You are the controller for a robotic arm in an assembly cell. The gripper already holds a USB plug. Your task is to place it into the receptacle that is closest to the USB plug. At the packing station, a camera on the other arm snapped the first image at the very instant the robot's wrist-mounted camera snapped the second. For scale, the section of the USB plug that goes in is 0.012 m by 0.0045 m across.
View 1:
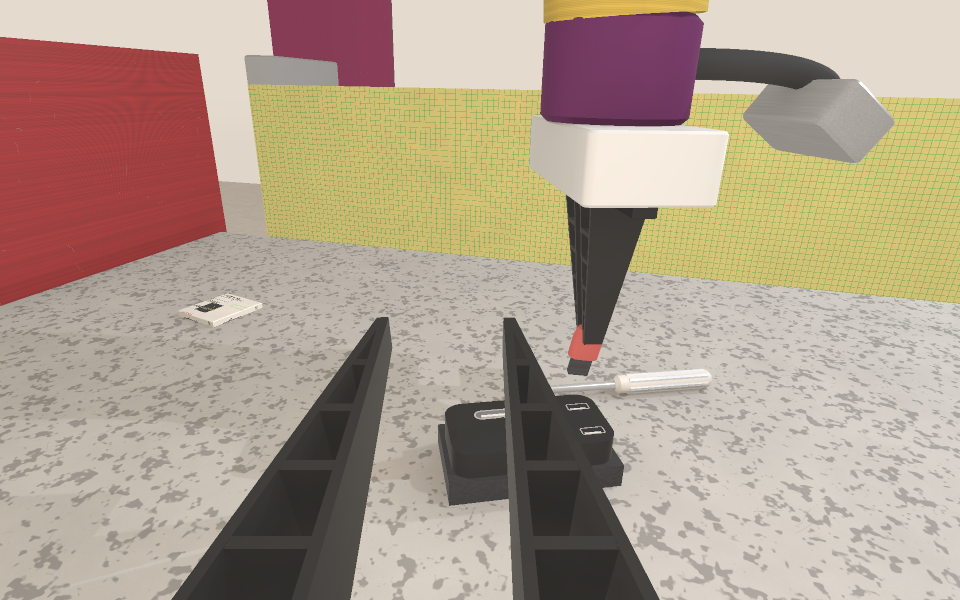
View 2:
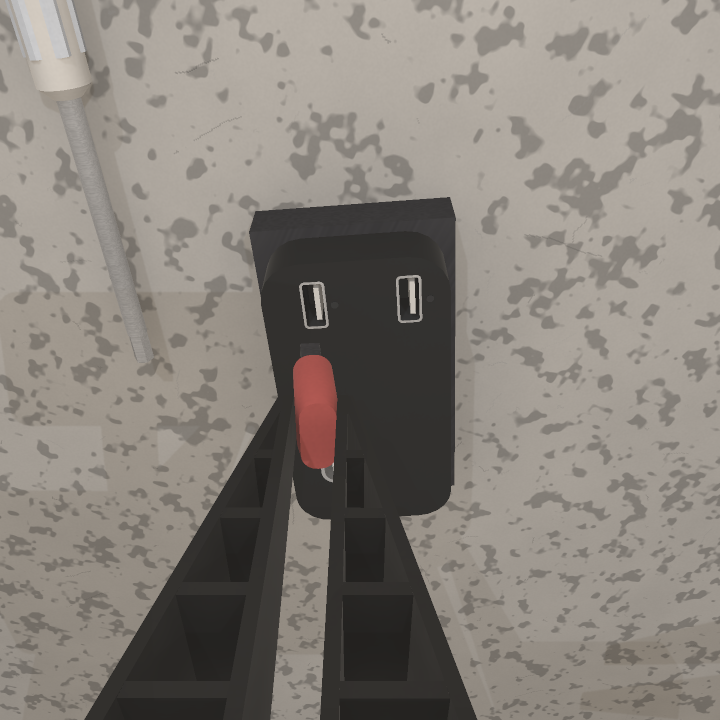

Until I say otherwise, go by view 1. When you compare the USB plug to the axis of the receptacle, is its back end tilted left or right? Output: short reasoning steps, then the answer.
Tip at (576, 373)
10 mm back along its center line: (581, 359)
If it were straight, that would be at (578, 358)
The difference has a component of 3.1 px right
At about 1.73 px/mm, that's 3.1 / 1.73 = 1.8 mm
Its back end leans asin(1.8 / 10) = 10° that way, so its tip points left
Final answer: Right
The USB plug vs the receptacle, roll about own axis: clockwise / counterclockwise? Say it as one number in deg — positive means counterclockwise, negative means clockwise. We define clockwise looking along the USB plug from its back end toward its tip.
-4
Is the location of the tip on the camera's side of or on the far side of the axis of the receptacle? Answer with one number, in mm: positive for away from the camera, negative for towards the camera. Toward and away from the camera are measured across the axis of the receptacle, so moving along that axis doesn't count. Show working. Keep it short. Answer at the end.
View 1: tip at (576, 373), receptacle at (577, 406)
View 2: tip at (310, 365), receptacle at (314, 305)
Let g be the gap along the axis, d the offset away from view 1's camera, and s the offset to the right in view 1
s ≈ -2.3 mm
In view 1 it looks 19.4 mm out along the axis: 0.85 g + 0.53 d = 19.4
In view 2 it looks 0.7 mm across the axis (right is positive): -0.98 d + 0.19 s = 0.7
Solving: g = 23.5 mm, d = -1.2 mm
Final answer: -1.2
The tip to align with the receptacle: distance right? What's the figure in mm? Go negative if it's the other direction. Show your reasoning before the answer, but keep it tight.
Tip at (576, 373), receptacle at (577, 406)
Gap along the axis ≈ 23.6 mm
Pushed straight in, it lands at (573, 407)
Its miss has a component of 3.9 px left
Scale that way ≈ 1.66 px/mm
Offset = 3.9 / 1.66 = 2.3 mm
Final answer: +2.3
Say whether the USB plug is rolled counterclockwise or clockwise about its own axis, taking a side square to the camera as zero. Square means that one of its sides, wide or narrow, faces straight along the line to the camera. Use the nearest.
Counterclockwise
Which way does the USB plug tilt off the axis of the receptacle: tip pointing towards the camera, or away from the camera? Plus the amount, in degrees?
3 deg away
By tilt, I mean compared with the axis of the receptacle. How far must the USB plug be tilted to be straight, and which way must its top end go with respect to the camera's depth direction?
3 degrees, top end away from the camera
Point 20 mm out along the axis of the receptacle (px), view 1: (580, 378)
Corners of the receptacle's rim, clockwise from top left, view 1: (566, 405), (585, 403), (588, 408), (569, 409)
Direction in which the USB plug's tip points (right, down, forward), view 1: [-0.18, 0.88, 0.45]
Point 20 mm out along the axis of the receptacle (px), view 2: (309, 348)
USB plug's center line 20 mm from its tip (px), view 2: (315, 408)
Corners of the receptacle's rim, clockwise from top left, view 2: (301, 285), (321, 283), (326, 325), (307, 326)
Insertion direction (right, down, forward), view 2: [0.00, -0.58, 0.81]
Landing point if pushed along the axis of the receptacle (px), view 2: (315, 314)
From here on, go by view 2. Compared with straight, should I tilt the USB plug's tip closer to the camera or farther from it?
Closer to the camera.
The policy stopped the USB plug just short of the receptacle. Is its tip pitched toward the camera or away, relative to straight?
Its tip is pitched away from the camera.
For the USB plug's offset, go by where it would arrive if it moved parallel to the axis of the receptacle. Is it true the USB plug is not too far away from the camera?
No
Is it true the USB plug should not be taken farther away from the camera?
Yes
